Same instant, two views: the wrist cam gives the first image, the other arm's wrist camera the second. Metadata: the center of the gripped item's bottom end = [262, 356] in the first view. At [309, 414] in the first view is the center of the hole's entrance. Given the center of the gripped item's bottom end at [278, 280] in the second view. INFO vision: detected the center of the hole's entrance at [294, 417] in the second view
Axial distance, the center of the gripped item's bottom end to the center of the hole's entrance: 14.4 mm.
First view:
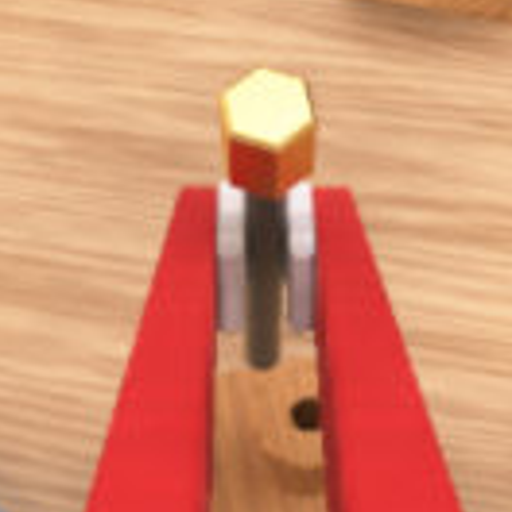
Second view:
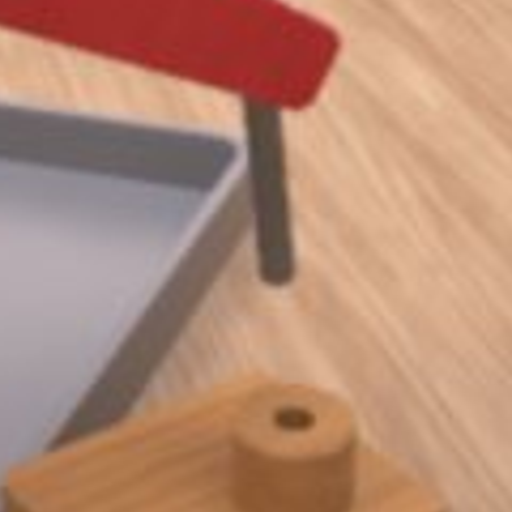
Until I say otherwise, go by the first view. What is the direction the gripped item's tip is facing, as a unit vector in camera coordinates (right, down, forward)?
[-0.02, 0.50, 0.86]

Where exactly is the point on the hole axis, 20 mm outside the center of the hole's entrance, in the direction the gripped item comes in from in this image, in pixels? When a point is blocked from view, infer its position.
[315, 339]

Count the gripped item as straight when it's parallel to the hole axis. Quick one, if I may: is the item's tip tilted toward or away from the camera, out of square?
Away

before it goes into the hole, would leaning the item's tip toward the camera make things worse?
no

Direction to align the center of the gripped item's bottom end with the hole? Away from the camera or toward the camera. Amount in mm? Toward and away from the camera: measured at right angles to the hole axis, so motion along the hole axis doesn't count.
toward, 0.3 mm

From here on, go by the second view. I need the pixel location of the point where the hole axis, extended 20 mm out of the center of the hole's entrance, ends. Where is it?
[300, 261]

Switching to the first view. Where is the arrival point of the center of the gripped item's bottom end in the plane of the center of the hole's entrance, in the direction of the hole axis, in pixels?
[261, 409]

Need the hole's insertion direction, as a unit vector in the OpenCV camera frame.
[-0.02, 0.61, 0.80]

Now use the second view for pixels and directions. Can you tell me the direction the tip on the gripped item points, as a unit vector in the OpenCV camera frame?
[0.10, 0.91, 0.41]

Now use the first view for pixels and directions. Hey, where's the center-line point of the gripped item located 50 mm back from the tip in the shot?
[267, 145]

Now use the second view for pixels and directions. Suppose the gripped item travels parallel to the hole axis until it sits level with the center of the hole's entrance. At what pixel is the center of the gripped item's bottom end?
[274, 389]

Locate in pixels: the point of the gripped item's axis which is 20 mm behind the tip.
[263, 122]

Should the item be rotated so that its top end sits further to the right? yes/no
yes

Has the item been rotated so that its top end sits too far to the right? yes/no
no
